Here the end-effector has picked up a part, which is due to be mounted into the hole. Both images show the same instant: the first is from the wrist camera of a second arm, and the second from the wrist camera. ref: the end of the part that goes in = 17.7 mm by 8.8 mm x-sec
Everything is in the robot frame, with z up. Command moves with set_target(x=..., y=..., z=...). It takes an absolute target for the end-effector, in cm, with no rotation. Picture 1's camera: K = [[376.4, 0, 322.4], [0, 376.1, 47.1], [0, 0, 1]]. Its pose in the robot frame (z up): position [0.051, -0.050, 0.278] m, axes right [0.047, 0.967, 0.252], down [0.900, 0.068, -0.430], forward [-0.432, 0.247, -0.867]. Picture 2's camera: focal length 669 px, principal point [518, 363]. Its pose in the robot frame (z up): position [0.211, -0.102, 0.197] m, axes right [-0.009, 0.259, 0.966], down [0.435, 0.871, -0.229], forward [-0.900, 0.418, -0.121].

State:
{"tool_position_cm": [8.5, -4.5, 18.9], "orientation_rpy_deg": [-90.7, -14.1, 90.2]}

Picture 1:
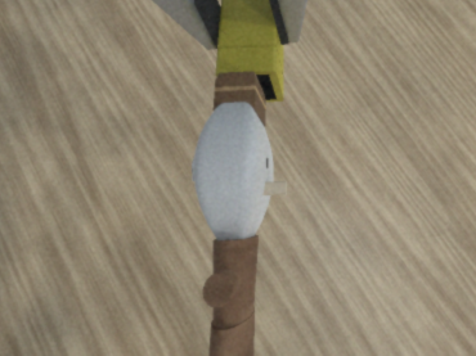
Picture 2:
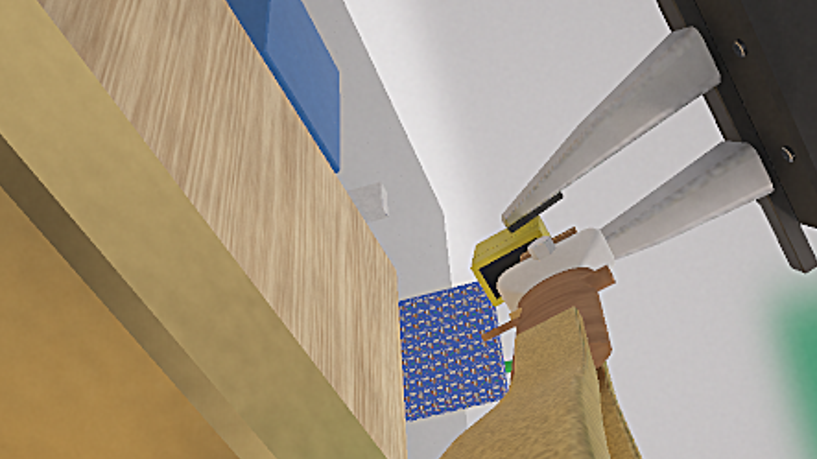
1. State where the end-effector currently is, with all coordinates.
[8.5, -4.5, 18.9]
